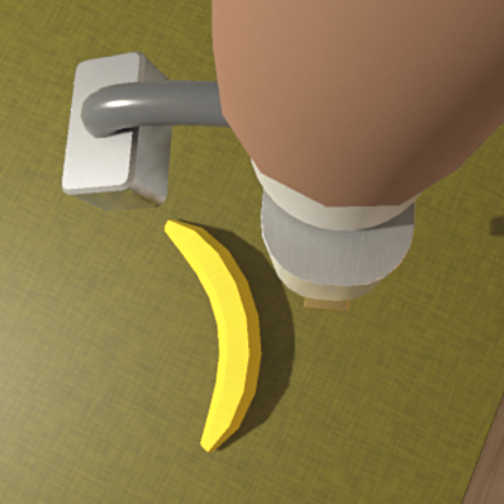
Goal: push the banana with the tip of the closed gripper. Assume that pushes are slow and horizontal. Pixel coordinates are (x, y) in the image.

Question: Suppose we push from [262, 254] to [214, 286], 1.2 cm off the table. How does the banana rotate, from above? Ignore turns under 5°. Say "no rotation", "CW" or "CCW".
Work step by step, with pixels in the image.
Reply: In the image, it goes mostly left.
The center of mass is at [225, 323].
The push's line passes above the center of mass.
Pushing left, above the center of mass, turns it counterclockwise.
Answer: CCW
